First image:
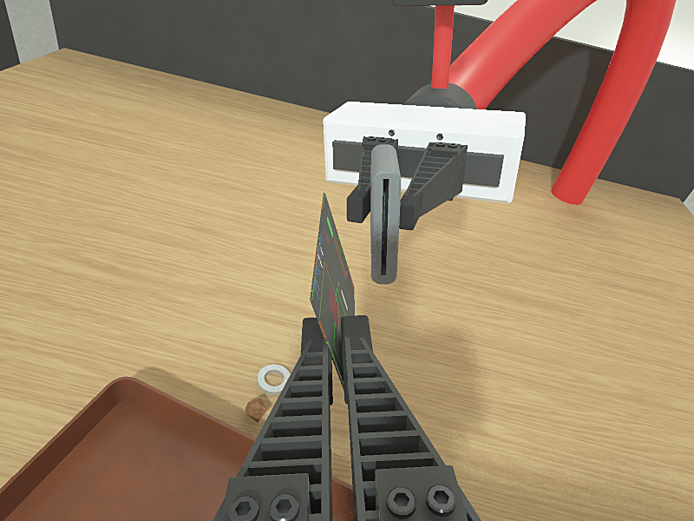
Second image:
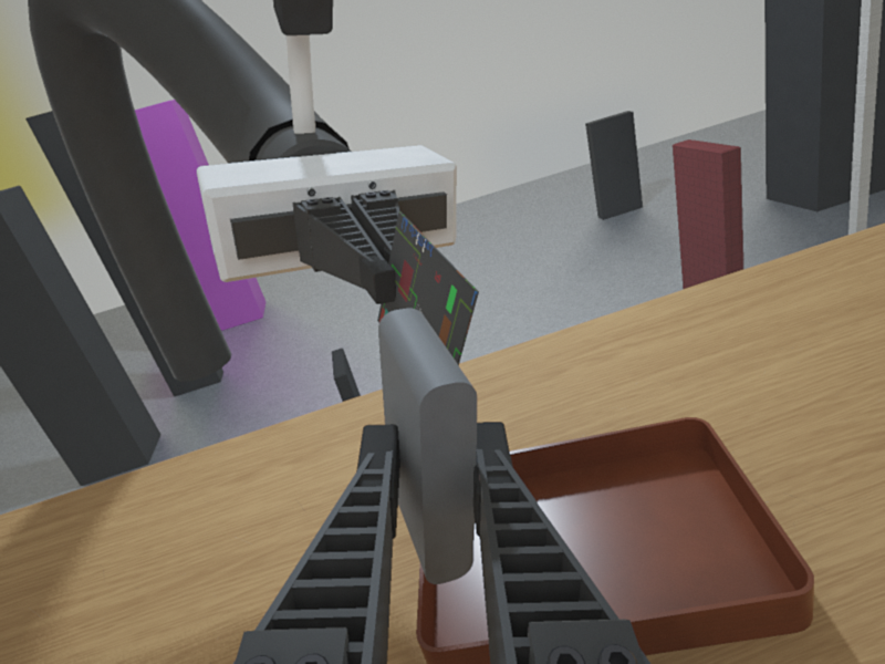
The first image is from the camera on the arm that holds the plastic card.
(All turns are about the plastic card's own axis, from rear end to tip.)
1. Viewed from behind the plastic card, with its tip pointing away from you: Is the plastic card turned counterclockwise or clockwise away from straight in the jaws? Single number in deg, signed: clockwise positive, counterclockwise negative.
-14

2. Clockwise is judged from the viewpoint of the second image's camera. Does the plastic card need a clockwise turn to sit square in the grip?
No

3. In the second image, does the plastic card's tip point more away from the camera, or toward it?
Toward

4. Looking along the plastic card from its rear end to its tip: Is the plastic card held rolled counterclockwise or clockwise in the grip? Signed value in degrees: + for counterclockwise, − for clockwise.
14

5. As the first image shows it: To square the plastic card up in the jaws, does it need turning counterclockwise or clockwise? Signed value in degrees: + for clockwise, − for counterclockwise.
14
